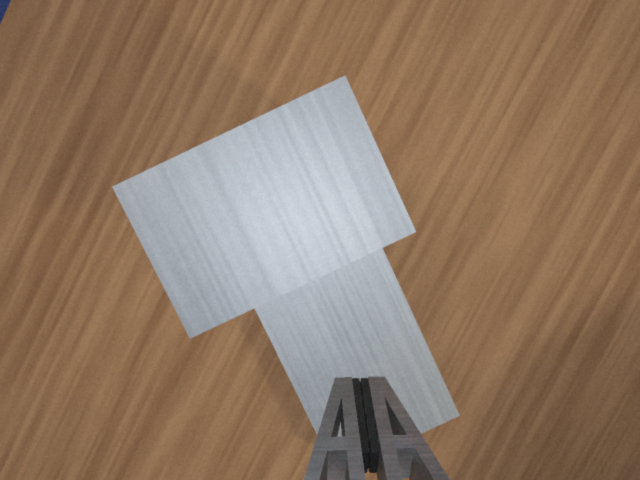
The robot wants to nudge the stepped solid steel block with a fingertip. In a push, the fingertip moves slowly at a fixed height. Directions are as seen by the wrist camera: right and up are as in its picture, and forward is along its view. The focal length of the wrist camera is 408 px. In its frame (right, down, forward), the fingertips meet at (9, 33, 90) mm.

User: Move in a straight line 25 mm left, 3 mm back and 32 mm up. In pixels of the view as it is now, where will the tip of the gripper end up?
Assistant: (243, 243)

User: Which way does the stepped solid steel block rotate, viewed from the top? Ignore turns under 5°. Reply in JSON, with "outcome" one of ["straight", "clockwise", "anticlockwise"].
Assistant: {"outcome": "clockwise"}

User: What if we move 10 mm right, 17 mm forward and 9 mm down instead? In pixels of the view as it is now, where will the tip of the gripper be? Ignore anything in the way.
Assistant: (389, 397)

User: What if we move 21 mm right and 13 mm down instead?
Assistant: (453, 449)
